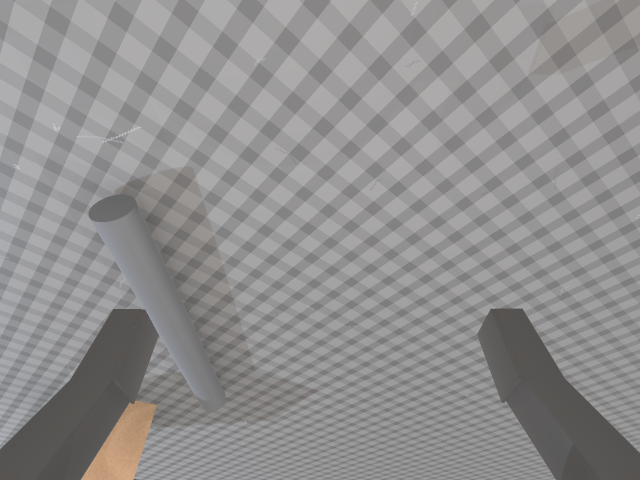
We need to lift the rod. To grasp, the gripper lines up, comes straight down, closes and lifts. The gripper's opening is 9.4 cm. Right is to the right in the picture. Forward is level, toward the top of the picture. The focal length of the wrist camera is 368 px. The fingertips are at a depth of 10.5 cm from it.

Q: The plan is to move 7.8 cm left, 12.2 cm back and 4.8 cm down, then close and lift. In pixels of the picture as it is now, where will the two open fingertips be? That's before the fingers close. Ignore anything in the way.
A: [112, 371] and [268, 371]

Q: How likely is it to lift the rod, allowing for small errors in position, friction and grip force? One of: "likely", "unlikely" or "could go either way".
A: unlikely
